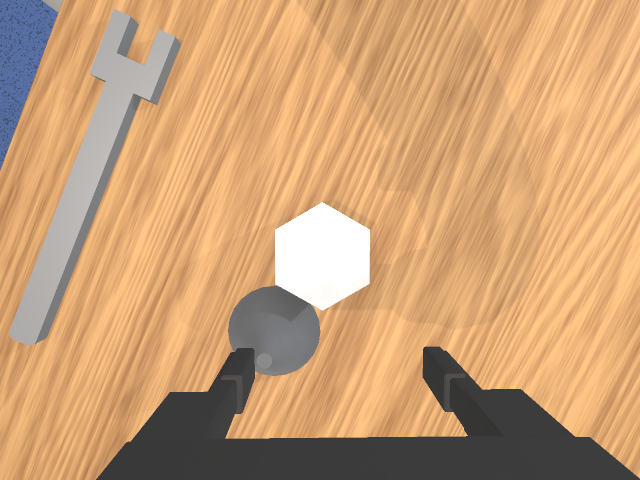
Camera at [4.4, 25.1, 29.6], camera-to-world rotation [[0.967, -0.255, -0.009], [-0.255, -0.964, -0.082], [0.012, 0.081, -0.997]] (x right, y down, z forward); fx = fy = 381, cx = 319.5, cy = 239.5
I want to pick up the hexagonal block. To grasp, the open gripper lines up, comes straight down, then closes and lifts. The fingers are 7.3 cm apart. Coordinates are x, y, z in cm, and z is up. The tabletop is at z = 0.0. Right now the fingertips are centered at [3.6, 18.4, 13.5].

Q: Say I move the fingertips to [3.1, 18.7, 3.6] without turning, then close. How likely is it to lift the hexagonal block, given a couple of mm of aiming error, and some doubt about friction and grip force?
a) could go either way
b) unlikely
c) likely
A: b

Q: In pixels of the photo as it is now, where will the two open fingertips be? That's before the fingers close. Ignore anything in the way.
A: [268, 303] and [374, 302]
